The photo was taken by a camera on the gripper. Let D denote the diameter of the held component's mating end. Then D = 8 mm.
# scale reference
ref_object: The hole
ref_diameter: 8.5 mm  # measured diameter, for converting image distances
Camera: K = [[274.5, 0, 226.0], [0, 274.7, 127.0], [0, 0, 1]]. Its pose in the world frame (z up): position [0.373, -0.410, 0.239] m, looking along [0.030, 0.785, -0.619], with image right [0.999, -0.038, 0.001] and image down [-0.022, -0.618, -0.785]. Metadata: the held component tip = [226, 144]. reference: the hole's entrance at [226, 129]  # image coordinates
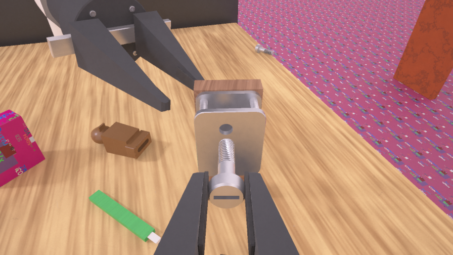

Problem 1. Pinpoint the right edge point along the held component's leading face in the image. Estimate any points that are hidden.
[234, 144]

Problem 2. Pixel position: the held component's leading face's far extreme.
[226, 150]

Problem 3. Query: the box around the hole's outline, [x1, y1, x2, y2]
[219, 123, 232, 134]

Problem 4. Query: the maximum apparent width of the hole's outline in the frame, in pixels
14 px

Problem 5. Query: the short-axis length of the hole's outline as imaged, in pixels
11 px

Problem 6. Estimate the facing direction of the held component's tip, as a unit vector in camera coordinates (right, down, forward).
[0.00, -0.57, 0.82]

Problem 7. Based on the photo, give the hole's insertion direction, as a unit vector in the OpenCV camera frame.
[-0.04, -0.62, 0.78]

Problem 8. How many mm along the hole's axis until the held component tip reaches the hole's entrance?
26.0 mm

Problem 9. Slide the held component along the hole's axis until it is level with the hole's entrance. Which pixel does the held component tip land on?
[224, 114]

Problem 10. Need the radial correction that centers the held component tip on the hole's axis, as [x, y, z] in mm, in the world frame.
[0.7, 0.0, -11.1]

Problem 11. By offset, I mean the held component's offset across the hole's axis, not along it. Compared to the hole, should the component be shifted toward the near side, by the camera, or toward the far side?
Toward the far side, 11.1 mm.

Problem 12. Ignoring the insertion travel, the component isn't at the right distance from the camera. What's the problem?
It's too close to the camera.

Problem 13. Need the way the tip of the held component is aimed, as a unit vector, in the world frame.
[0.04, 1.00, -0.07]

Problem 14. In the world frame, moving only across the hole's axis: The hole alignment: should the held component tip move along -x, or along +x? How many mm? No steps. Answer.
+x, 0.7 mm

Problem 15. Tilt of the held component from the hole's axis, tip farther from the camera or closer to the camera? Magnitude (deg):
Farther, 4 degrees

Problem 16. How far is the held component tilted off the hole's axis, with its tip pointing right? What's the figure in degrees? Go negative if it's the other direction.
2
